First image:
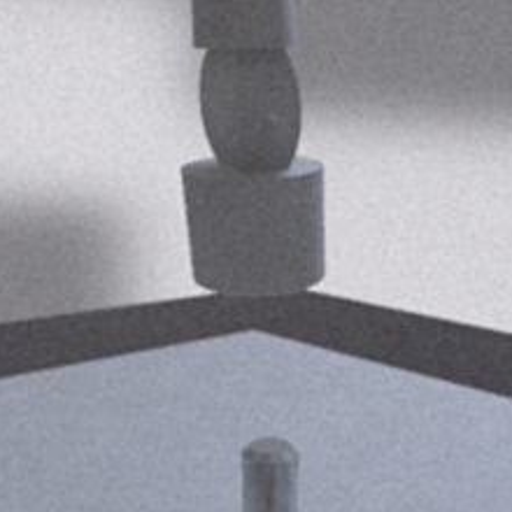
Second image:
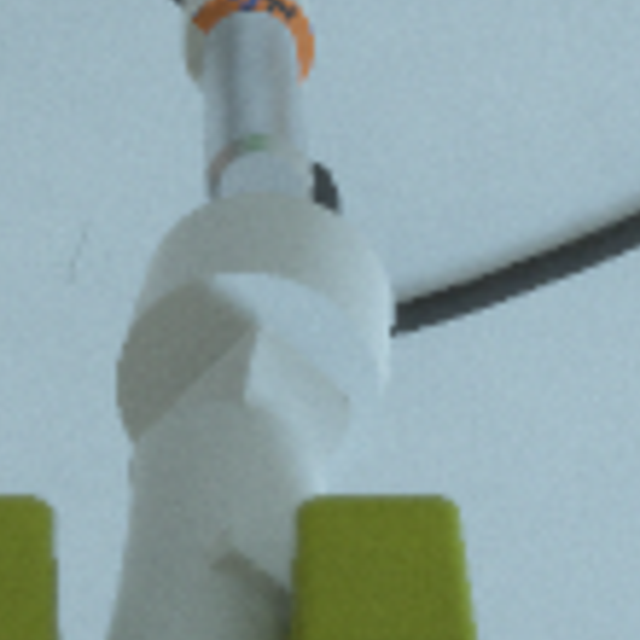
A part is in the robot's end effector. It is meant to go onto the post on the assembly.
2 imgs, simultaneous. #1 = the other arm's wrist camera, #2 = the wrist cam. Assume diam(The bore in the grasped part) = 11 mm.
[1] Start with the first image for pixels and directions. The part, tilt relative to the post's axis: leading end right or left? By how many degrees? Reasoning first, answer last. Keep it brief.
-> Leading end at (259, 276)
30 mm back along its center line: (245, 50)
If it were straight, that would be at (258, 51)
The difference has a component of 13.0 px left
At about 7.23 px/mm, that's 13.0 / 7.23 = 1.8 mm
Its rear end leans asin(1.8 / 30) = 3° that way, so its leading end points right
Answer: right, 3 degrees
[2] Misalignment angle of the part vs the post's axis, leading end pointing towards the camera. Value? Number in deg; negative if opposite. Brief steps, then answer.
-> If it were straight, the part would be seen about 81° from end-on
It's seen about 75° from end-on
Its rear end leans 81 - 75 = 6° closer to the camera, so its leading end points farther from the camera
Answer: -6
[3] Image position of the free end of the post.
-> (270, 445)
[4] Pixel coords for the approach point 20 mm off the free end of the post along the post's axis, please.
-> (270, 330)
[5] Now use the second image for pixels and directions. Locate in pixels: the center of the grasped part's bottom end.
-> (266, 305)
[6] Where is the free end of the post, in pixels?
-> (259, 189)
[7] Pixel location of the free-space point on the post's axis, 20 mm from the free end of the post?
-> (266, 281)
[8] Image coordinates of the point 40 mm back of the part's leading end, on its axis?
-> (214, 557)
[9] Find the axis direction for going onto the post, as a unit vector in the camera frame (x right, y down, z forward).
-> [0.00, -0.46, 0.89]
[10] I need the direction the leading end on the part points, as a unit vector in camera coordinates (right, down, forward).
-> [0.13, -0.46, 0.88]
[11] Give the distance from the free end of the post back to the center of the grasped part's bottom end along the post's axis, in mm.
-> 28.2 mm
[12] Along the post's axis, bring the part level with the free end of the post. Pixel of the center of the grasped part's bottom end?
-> (256, 172)
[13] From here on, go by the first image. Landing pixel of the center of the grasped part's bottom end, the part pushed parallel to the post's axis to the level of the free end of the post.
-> (260, 444)
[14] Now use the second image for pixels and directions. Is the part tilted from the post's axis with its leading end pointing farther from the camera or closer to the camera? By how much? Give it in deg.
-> farther, 1 degree
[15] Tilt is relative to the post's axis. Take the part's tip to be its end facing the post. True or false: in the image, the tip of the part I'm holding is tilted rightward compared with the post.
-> True
